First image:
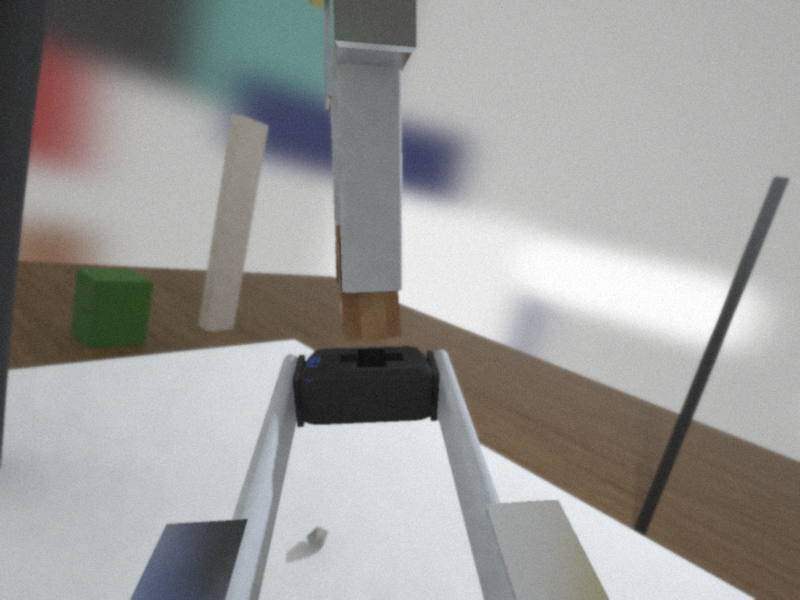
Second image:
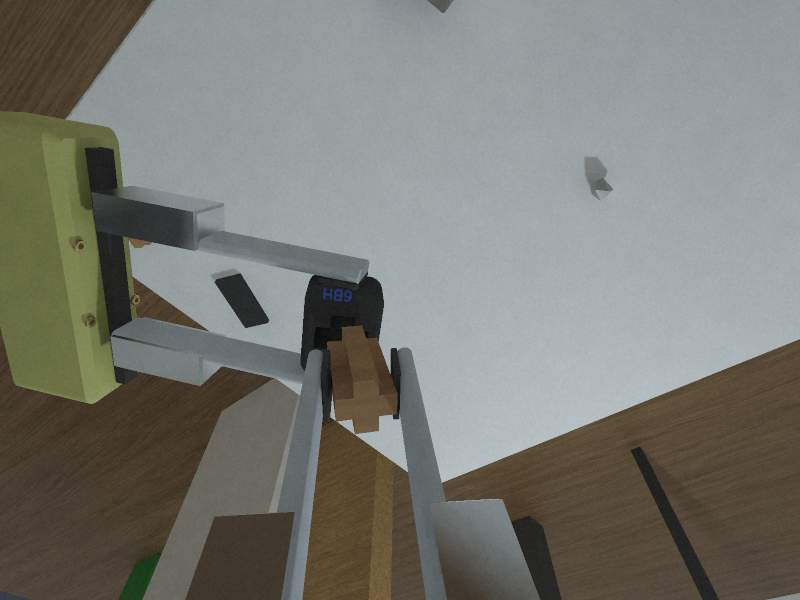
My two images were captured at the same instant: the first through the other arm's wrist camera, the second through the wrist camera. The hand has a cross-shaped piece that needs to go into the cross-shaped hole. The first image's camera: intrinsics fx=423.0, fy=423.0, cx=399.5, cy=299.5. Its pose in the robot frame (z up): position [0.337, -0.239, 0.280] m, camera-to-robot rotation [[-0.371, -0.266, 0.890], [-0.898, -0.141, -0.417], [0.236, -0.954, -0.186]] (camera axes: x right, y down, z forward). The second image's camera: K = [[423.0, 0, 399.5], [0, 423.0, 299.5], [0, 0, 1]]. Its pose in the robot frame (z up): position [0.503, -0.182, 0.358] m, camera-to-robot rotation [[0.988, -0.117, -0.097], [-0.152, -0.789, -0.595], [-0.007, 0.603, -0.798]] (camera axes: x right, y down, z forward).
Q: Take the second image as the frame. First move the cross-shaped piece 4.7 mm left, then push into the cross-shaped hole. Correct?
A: No. Tilt the cross-shaped piece's back end 7 degrees left and 2 degrees away from the camera, pivoting on its tip. Turn it 7 degrees clockwise, as seen from its back end. Then make that move, and guide it straight in.

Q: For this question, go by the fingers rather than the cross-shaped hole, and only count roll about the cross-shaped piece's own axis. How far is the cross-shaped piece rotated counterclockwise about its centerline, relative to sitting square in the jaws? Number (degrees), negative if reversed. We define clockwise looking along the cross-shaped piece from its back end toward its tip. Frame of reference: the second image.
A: 0
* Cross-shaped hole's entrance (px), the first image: [371, 357]
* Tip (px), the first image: [371, 337]
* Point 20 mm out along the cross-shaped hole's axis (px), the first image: [370, 298]
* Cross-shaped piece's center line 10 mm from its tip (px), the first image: [369, 308]
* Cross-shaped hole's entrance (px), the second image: [340, 339]
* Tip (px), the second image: [352, 348]
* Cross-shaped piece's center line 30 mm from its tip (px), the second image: [363, 392]
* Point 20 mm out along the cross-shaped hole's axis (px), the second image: [338, 367]
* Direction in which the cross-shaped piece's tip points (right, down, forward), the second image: [-0.22, -0.37, 0.90]
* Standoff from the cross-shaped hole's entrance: 5.7 mm
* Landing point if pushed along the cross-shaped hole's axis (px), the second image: [352, 341]
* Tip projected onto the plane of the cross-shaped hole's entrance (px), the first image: [371, 353]

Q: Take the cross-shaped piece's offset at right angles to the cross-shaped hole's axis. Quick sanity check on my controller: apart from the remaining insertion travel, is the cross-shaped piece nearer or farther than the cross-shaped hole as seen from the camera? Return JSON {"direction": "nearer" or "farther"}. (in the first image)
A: {"direction": "farther"}

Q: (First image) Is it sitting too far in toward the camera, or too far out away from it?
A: Too far out away from it

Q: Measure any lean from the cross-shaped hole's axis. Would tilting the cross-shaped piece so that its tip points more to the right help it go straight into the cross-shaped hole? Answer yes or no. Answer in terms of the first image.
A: no
